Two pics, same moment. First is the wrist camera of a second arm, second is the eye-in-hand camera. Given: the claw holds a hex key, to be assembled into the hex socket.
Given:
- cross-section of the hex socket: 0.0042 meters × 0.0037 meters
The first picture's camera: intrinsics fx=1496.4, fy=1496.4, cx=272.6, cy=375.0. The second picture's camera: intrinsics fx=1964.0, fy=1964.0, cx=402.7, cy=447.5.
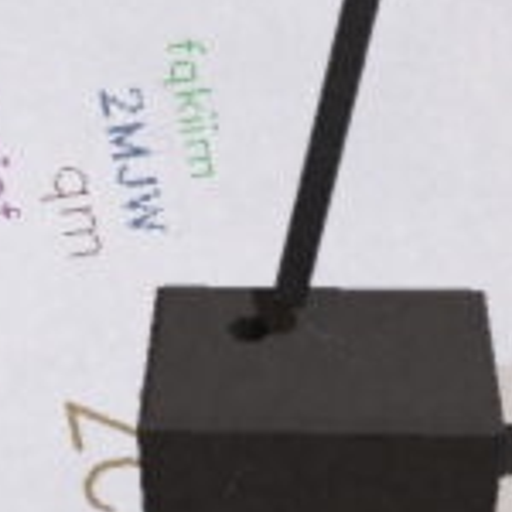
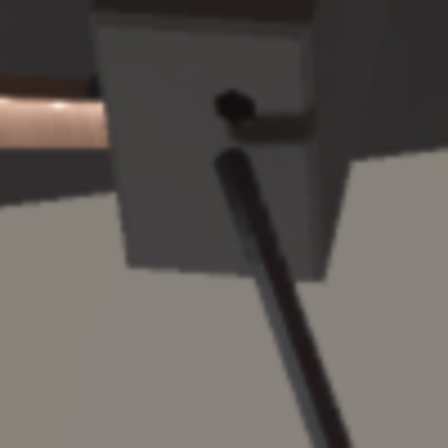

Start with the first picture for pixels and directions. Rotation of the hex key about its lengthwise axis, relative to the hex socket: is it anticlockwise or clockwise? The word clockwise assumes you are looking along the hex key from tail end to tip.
anticlockwise
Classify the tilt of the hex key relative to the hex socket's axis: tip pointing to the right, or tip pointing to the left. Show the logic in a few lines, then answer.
Tip at (288, 303)
20 mm back along its center line: (341, 81)
If it were straight, that would be at (289, 104)
The difference has a component of 55.3 px to the right
At about 11.97 px/mm, that's 55.3 / 11.97 = 4.6 mm
Its tail end leans asin(4.6 / 20) = 13° that way, so its tip points to the left
So: left
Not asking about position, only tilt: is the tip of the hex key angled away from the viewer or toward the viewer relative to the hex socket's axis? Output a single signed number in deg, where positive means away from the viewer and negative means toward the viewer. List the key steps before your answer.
If it were straight, the hex key would be seen about 53° from end-on
It's seen about 79° from end-on
Its tail end leans 79 - 53 = 26° away from the viewer, so its tip points toward the viewer
So: -26
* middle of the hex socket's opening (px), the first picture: (249, 328)
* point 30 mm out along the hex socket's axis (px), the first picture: (245, 23)
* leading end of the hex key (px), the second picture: (230, 157)
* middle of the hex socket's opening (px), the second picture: (235, 108)
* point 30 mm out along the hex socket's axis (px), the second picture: (168, 327)
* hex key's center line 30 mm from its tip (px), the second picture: (322, 419)
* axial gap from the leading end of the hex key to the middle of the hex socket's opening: 2.9 mm
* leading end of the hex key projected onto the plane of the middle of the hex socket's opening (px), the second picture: (236, 137)
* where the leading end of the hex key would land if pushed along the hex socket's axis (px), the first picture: (287, 329)
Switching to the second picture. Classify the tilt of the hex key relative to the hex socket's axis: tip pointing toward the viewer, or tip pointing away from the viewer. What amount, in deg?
toward, 6°
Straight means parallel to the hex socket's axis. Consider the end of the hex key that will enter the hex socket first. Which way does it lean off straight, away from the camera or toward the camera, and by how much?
Toward the camera, 6°
